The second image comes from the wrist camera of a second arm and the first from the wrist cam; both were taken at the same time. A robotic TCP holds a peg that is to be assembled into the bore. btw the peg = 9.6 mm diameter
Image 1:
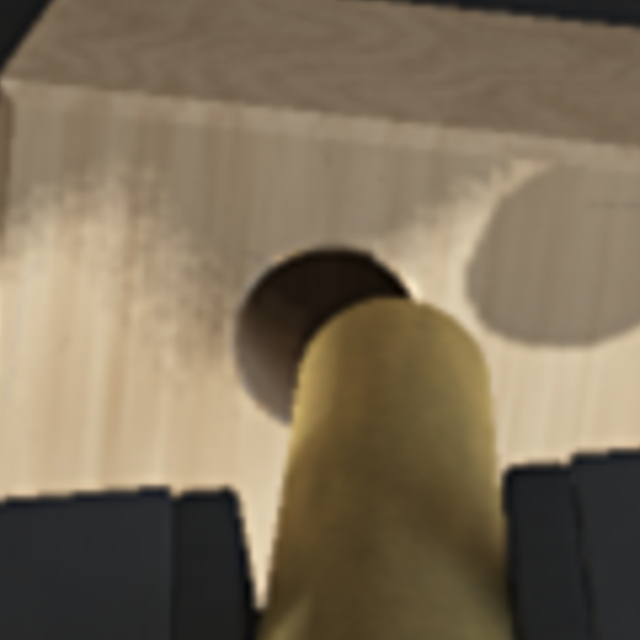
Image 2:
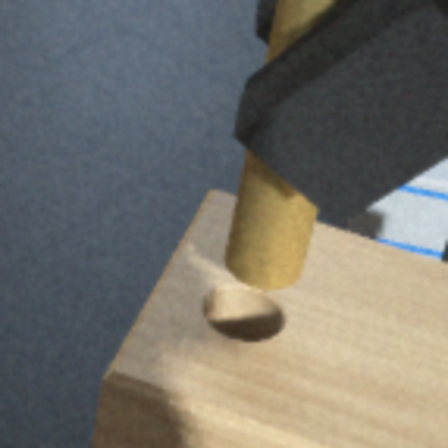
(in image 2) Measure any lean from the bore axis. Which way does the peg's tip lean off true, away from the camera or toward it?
Away
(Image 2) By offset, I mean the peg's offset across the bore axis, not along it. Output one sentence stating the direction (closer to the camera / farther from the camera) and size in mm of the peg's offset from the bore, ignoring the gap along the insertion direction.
The peg is 3.2 mm farther from the camera.
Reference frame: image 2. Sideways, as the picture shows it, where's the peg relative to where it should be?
Too far right
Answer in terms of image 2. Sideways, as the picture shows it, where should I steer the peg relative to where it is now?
Further left
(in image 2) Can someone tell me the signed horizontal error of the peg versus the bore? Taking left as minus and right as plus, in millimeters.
+1.0 mm
